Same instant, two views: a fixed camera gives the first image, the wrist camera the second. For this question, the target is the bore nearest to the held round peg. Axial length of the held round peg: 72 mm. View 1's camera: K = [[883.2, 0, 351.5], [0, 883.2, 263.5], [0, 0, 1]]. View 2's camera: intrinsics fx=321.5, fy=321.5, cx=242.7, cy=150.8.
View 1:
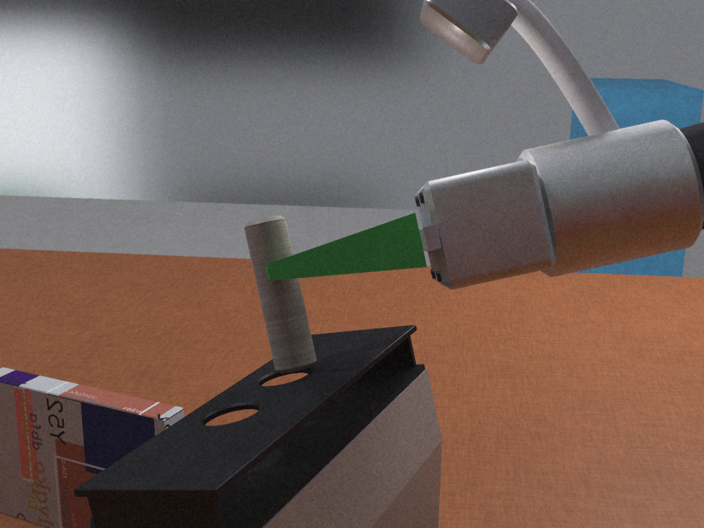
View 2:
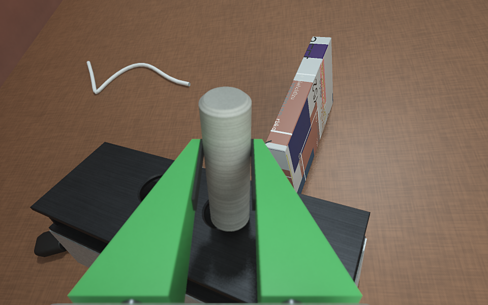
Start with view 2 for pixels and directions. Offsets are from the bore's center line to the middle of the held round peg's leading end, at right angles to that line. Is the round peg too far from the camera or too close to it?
Too close to the camera, by 6.8 mm.
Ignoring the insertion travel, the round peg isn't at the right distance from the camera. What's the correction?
Move it farther from the camera.
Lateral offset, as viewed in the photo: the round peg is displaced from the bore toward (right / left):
Right
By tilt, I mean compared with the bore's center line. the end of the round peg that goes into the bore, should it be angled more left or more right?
right
